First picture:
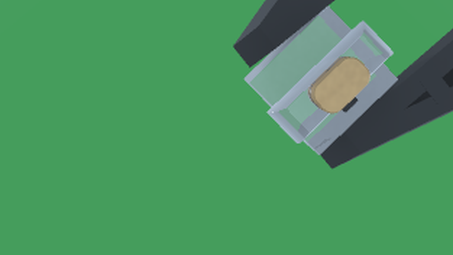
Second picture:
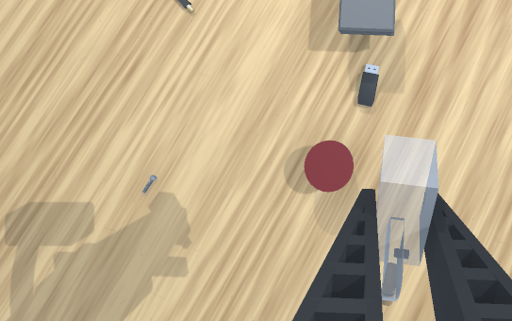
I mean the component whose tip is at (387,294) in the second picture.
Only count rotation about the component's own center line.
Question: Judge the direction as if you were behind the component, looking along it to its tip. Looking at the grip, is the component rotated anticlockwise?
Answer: No
